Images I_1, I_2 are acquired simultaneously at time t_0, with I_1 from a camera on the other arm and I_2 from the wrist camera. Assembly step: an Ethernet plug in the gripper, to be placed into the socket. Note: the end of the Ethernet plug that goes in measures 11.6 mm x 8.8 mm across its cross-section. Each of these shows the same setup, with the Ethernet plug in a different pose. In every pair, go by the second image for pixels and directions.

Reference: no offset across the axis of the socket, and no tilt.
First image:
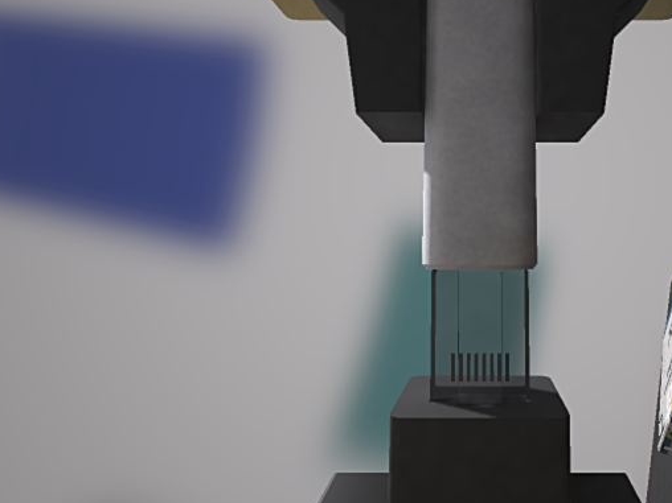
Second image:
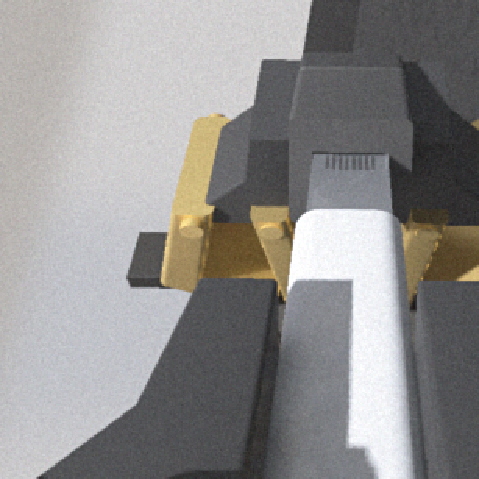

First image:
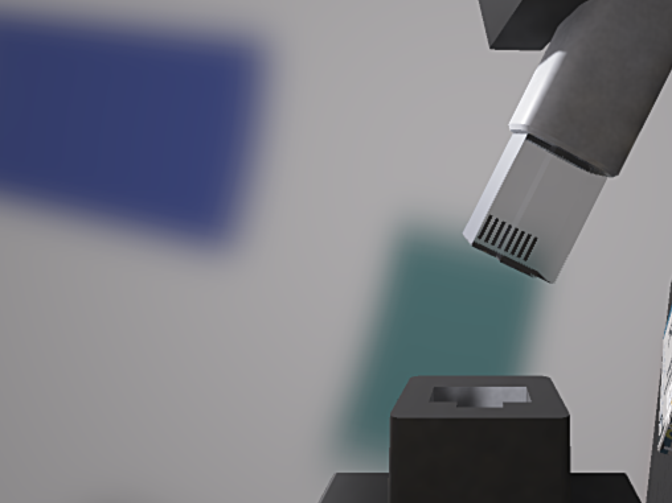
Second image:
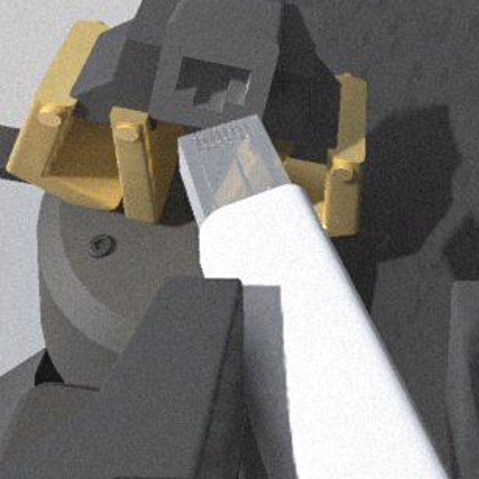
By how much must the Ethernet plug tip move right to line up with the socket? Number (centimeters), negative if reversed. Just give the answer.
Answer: -0.3
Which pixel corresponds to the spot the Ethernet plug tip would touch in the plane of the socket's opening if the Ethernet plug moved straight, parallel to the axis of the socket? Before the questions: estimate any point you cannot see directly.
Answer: (232, 84)

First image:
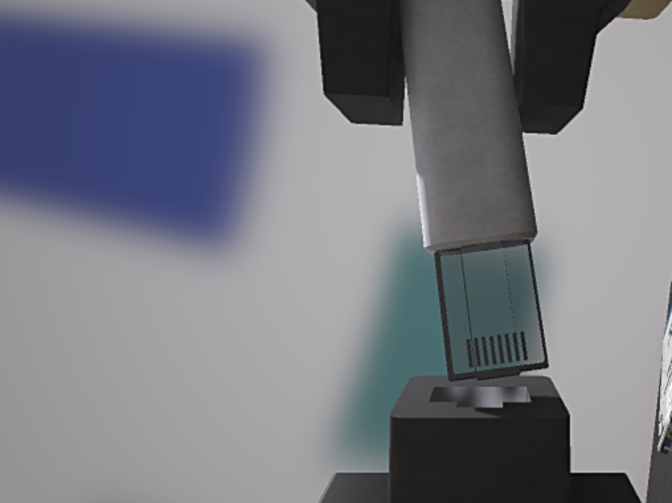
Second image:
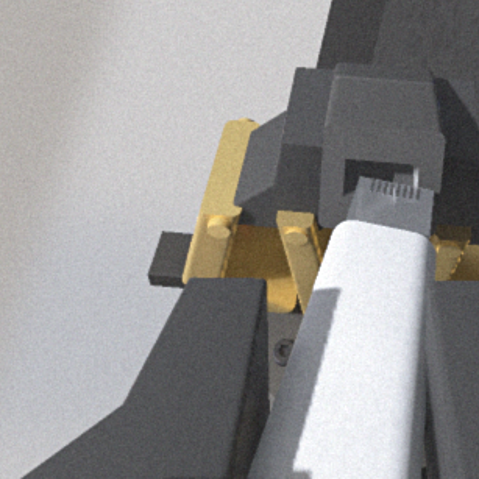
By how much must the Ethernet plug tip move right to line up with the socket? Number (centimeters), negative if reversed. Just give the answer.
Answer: -0.2
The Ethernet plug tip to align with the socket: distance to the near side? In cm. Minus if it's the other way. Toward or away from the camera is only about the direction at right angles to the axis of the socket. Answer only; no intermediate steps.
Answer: 0.2
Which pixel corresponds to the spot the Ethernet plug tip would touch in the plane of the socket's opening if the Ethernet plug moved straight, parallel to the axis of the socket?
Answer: (394, 190)

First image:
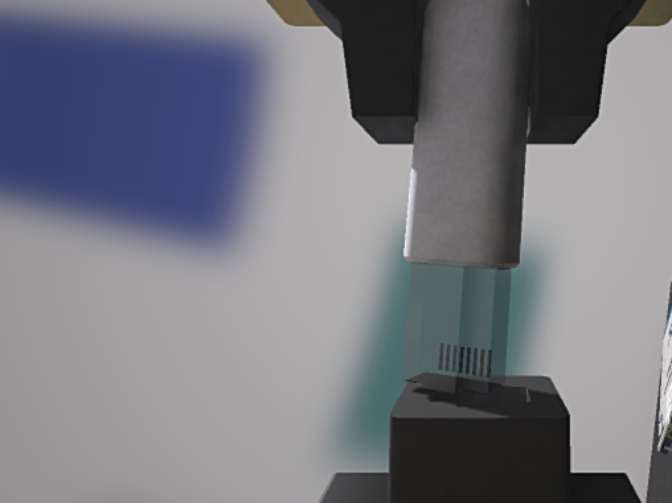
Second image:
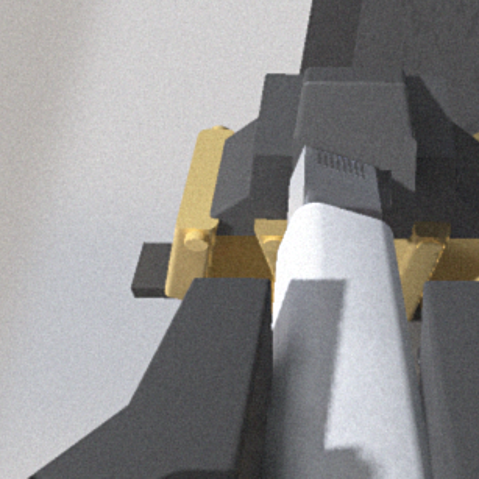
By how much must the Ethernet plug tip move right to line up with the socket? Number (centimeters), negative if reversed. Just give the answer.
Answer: 0.3
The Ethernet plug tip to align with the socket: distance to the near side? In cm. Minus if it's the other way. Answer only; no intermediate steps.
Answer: -0.3
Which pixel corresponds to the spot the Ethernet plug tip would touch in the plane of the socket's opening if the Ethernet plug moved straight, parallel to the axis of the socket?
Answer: (332, 170)

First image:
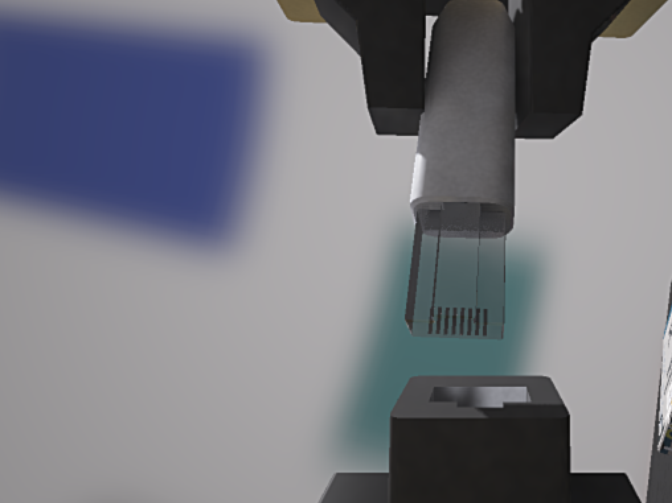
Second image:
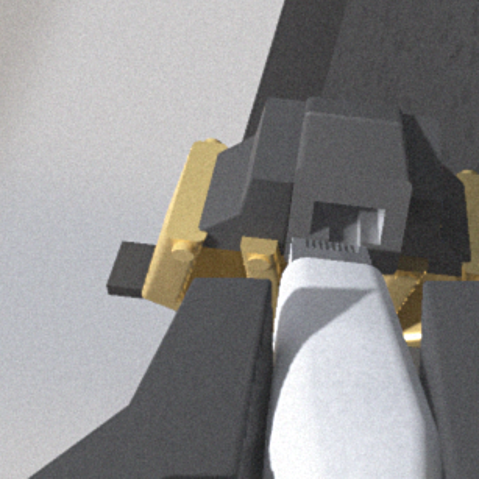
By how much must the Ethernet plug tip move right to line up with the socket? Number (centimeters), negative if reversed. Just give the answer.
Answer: 0.3
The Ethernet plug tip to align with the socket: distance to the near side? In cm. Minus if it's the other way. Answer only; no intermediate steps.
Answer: 0.1
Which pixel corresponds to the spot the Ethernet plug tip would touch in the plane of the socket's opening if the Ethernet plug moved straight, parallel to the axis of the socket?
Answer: (328, 228)

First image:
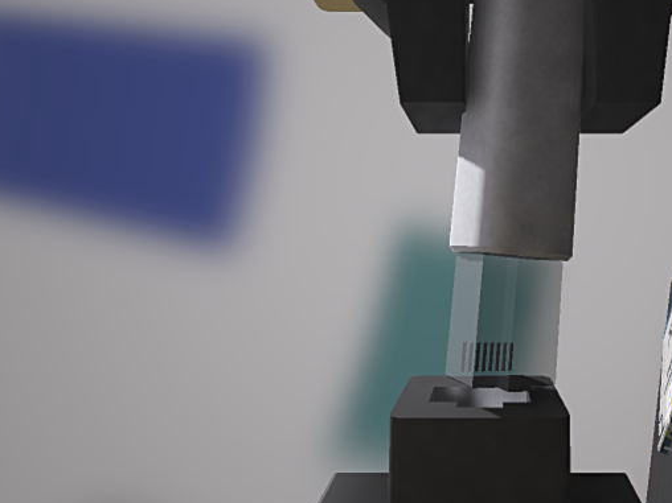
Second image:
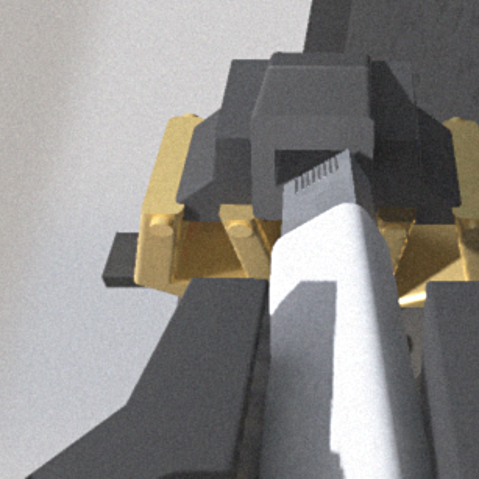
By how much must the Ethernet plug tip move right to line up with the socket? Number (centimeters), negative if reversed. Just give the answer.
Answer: -0.3
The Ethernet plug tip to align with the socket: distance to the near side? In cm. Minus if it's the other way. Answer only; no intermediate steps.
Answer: 0.1
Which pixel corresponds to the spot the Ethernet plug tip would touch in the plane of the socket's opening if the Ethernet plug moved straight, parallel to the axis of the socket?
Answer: (327, 175)
